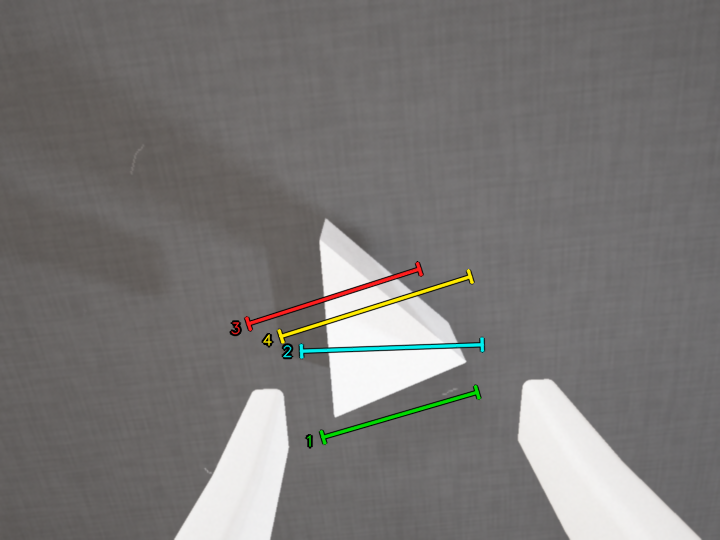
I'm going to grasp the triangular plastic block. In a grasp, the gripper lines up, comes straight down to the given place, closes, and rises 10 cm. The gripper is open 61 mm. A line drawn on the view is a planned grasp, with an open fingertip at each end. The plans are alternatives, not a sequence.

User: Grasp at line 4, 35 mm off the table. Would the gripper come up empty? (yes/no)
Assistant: yes

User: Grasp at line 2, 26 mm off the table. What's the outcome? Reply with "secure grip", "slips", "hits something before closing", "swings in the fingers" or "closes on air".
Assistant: secure grip
